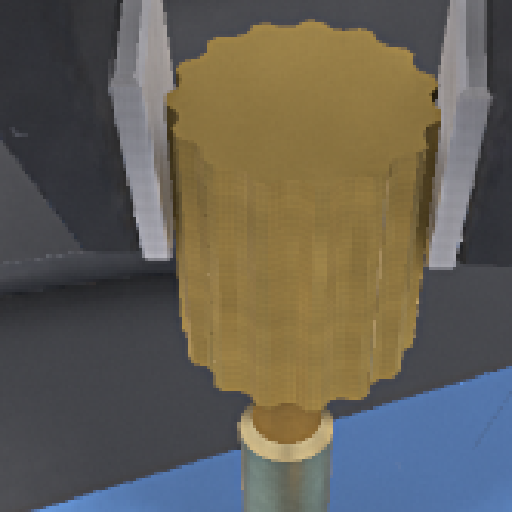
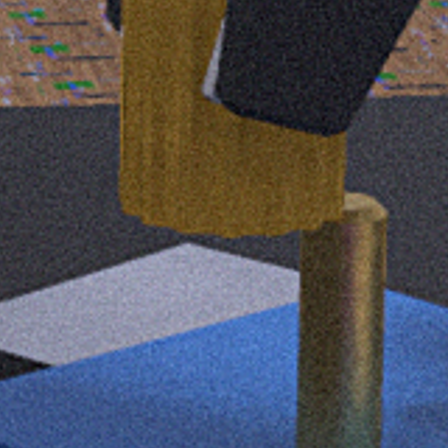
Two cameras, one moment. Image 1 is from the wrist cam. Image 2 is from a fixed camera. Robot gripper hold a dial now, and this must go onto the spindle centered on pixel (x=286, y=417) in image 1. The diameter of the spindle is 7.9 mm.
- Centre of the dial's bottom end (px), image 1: (298, 324)
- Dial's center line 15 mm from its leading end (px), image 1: (301, 185)
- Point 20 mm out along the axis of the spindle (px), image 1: (289, 226)
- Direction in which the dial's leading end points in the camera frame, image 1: [-0.01, 0.60, 0.80]
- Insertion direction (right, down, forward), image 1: [-0.01, 0.60, 0.80]
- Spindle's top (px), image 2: (344, 200)
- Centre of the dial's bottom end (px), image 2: (231, 205)
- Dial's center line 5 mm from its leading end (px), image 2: (232, 153)
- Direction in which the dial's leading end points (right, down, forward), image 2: [0.01, 0.98, 0.21]
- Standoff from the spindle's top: 0.1 mm
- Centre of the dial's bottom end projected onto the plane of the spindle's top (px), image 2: (231, 207)
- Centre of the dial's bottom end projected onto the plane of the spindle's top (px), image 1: (298, 325)

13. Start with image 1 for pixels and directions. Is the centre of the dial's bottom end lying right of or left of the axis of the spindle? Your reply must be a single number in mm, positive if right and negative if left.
0.9

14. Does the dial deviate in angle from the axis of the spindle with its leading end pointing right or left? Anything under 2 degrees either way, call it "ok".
ok

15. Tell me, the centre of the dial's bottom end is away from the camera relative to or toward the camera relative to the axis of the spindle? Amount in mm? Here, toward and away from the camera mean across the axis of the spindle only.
10.8 mm away

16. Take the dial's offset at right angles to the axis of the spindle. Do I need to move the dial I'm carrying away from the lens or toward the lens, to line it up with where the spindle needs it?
I need to move it toward the lens.

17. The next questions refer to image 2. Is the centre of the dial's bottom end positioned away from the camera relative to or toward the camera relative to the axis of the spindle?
Toward
